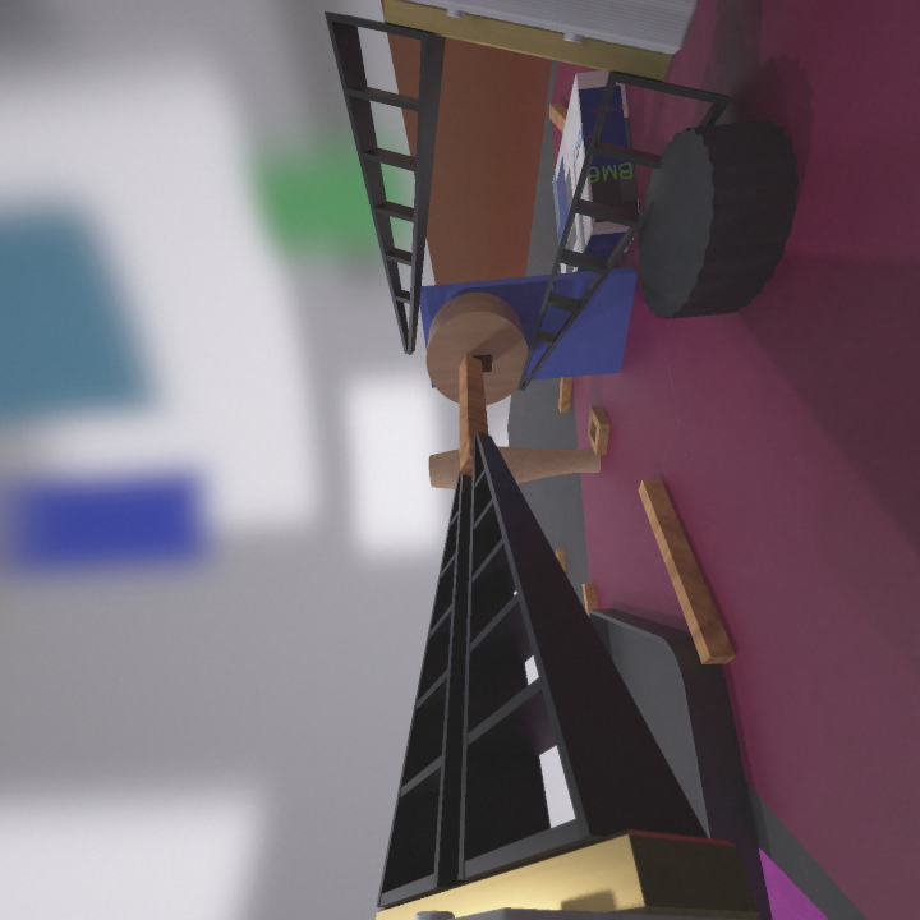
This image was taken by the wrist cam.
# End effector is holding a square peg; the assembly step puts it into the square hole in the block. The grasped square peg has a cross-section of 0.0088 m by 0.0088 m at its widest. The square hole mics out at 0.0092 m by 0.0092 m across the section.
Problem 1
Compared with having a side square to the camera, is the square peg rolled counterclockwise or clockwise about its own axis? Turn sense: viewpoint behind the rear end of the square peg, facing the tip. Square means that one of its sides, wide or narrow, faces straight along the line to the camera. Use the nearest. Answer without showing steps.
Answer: clockwise
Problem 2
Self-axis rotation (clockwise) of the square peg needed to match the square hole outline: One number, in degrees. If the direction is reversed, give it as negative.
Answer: -29
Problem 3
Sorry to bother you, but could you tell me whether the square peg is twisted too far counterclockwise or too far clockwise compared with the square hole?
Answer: Clockwise
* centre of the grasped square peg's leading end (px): (470, 365)
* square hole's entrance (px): (483, 364)
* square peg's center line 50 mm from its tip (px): (473, 421)
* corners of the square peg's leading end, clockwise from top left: (465, 354), (481, 361), (474, 375), (458, 369)
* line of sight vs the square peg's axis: 27°
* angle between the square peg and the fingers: 0°
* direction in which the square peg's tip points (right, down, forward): [-0.01, -0.63, 0.77]
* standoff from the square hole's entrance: 0.2 mm
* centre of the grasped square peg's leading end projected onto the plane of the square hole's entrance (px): (470, 365)
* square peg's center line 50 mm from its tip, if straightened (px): (473, 421)
